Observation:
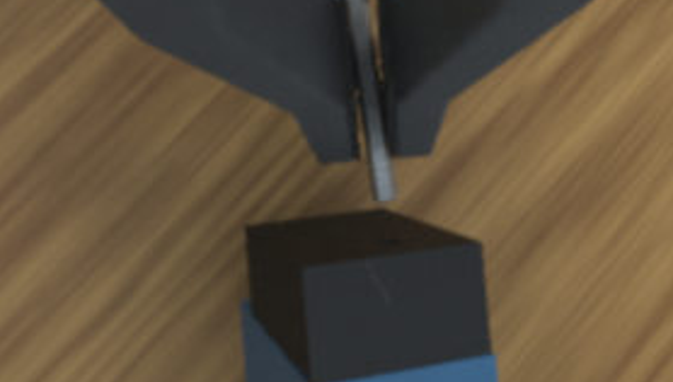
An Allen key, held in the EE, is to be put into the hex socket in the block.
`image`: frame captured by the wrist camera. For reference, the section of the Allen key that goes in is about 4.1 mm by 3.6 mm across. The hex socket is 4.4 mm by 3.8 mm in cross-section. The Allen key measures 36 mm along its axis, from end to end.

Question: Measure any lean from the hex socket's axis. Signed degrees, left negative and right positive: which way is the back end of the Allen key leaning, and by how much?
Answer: -3°

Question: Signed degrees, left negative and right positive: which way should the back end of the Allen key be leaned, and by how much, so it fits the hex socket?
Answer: +3°

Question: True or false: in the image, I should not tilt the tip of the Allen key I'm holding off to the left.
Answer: False

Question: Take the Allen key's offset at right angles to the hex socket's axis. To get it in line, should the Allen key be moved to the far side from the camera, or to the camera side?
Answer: To the camera side, 5 mm.

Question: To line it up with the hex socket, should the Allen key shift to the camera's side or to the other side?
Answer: the camera's side

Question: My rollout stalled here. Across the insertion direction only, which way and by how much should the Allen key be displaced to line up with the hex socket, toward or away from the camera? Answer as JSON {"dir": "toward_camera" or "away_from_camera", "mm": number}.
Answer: {"dir": "toward_camera", "mm": 5}
